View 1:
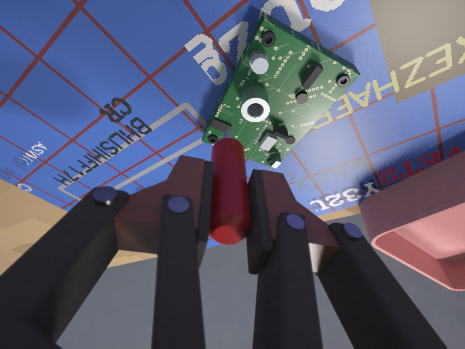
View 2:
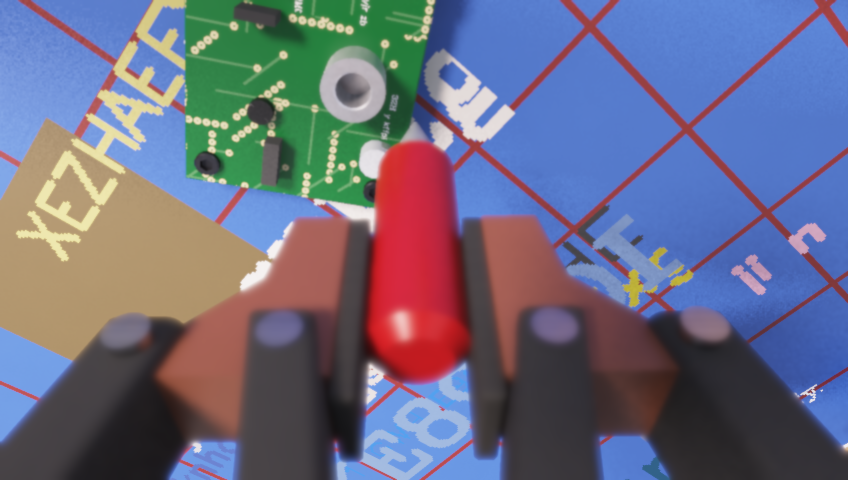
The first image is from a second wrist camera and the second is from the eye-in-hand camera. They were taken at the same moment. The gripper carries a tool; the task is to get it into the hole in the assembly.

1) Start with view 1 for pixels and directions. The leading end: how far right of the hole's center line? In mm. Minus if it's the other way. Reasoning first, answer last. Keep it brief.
Leading end at [227, 129], hole at [255, 110]
Gap along the axis ≈ 19.3 mm
Pushed straight in, it lands at [230, 103]
Its miss has a component of 25.2 px left
Scale that way ≈ 2.1 px/mm
Offset = 25.2 / 2.1 = 12.0 mm
Answer: -12.0
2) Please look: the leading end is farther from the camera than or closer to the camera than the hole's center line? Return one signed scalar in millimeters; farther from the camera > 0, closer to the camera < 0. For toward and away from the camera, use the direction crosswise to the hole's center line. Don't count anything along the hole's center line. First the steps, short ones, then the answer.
View 1: leading end at [227, 129], hole at [255, 110]
View 2: leading end at [415, 123], hole at [352, 91]
Let g be the gap along the axis, d the offset away from view 1's camera, and s the offset to the right in view 1
s ≈ -12.0 mm
In view 1 it looks 7.2 mm out along the axis: 0.56 g + 0.83 d + 0.07 s = 7.2
In view 2 it looks 3.0 mm out along the axis: 0.29 g - 0.84 d + 0.45 s = 3.0
Solving: g = 19.3 mm, d = -3.3 mm
Answer: -3.3
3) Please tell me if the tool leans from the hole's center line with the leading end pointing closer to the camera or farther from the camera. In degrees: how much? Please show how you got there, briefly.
If it were straight, the tool would be seen about 38° from end-on
It's seen about 30° from end-on
Its back end leans 38 - 30 = 8° closer to the camera, so its leading end points farther from the camera
Answer: 8° farther
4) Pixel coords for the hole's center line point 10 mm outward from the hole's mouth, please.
[255, 123]
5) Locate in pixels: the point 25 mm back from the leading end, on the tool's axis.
[228, 166]
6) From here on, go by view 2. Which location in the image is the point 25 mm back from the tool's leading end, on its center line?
[416, 205]
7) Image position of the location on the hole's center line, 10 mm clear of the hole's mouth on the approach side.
[349, 106]
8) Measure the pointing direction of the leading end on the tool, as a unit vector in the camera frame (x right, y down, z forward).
[-0.02, -0.65, 0.76]
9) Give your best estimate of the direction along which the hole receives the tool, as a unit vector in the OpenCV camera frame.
[-0.05, -0.52, 0.85]
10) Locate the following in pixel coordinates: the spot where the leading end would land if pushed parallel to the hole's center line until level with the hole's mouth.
[412, 92]
